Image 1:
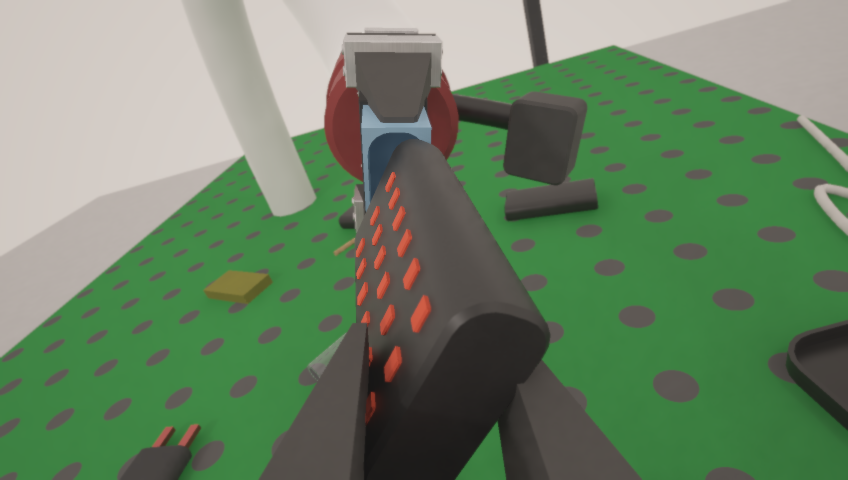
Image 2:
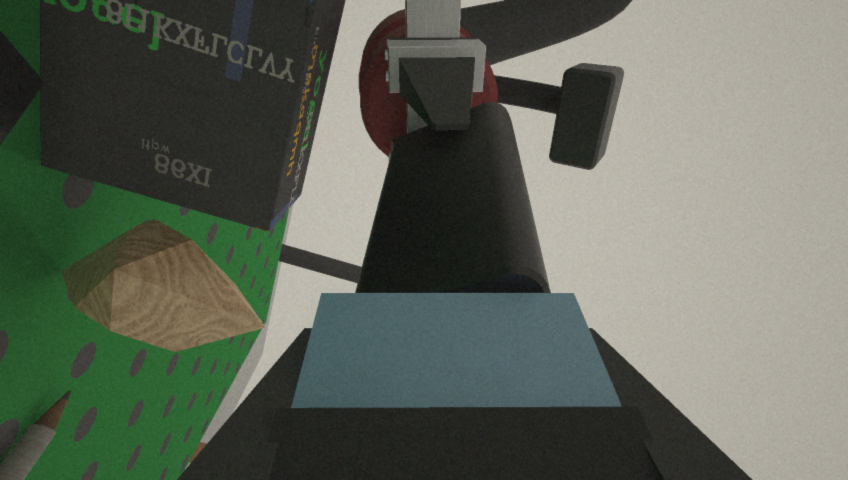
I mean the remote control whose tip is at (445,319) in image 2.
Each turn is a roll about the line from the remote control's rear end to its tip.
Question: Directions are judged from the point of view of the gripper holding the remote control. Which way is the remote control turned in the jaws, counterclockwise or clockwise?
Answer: Clockwise
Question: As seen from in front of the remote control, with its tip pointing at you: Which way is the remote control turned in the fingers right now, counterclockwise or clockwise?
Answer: Counterclockwise
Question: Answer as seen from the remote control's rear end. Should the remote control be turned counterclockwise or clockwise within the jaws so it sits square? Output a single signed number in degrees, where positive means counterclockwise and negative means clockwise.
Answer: 24
